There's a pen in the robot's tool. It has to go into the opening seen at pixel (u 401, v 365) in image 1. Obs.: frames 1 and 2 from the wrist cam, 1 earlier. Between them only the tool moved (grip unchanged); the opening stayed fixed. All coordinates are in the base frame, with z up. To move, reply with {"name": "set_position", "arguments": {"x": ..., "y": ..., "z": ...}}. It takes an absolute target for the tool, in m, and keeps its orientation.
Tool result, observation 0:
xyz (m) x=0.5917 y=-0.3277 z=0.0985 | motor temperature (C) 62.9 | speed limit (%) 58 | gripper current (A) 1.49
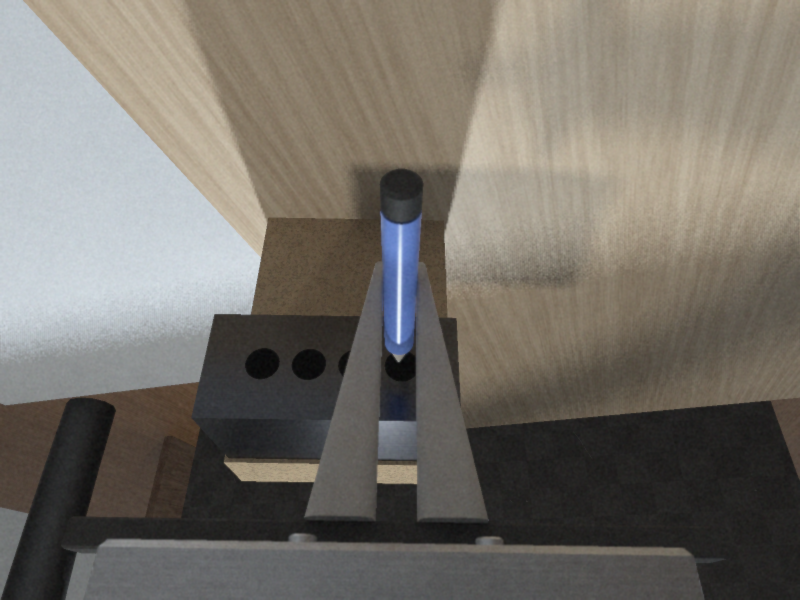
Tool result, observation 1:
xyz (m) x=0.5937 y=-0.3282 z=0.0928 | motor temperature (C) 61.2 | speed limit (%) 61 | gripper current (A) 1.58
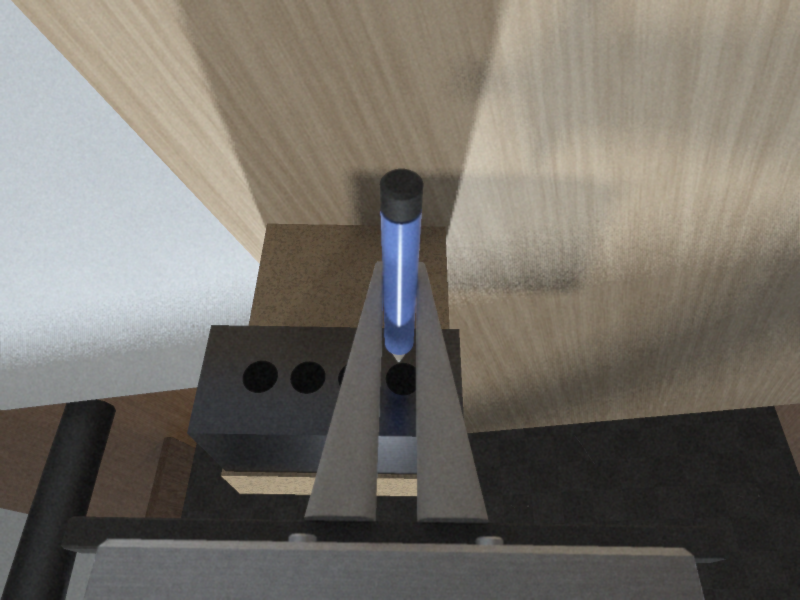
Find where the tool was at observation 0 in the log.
x=0.5917 y=-0.3277 z=0.0985
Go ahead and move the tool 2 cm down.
{"name": "set_position", "arguments": {"x": 0.5937, "y": -0.3282, "z": 0.0728}}
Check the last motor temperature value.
61.2 C
